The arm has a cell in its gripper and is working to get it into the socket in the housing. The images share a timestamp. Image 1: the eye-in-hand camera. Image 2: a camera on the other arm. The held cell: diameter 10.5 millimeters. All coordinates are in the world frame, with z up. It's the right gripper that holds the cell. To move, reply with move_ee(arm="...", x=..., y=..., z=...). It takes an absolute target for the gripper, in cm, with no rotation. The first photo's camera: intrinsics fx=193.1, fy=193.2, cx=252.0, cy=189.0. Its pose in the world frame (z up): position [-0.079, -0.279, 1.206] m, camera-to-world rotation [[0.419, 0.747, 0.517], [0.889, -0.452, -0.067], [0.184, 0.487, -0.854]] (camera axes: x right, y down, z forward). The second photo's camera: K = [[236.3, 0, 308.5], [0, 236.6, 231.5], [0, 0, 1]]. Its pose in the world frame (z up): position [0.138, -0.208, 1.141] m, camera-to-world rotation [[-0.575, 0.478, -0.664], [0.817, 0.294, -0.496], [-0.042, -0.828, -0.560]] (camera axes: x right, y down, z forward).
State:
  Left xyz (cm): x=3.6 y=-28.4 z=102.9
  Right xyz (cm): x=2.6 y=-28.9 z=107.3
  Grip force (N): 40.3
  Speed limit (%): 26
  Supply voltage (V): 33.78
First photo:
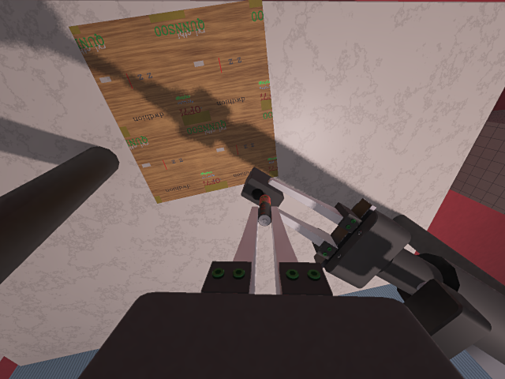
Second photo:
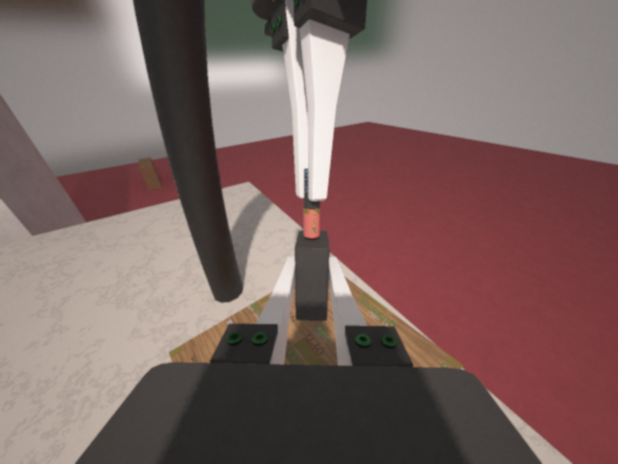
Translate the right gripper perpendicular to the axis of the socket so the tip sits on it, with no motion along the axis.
move_ee(arm="right", x=1.9, y=-29.4, z=107.0)
